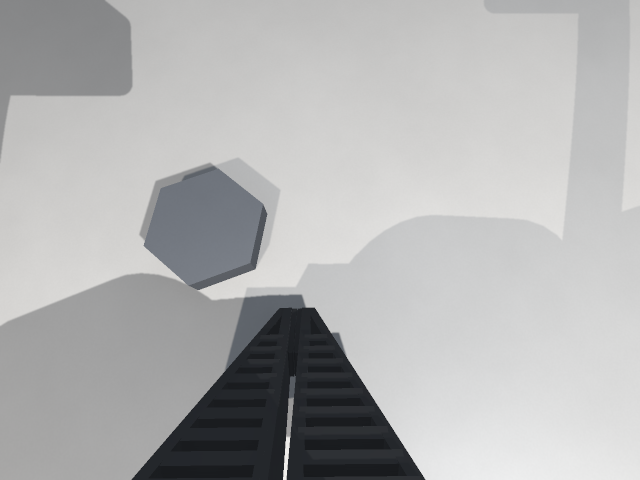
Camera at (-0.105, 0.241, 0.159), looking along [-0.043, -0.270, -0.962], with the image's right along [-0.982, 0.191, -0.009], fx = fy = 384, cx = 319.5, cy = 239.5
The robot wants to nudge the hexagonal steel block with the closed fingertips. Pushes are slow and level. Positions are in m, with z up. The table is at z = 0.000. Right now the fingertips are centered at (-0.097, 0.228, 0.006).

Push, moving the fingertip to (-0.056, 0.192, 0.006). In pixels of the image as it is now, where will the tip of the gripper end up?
(185, 251)

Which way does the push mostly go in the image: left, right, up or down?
left

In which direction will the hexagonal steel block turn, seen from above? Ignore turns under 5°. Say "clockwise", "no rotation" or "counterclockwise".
clockwise

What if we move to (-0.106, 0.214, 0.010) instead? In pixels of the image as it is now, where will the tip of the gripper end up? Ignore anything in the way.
(314, 279)
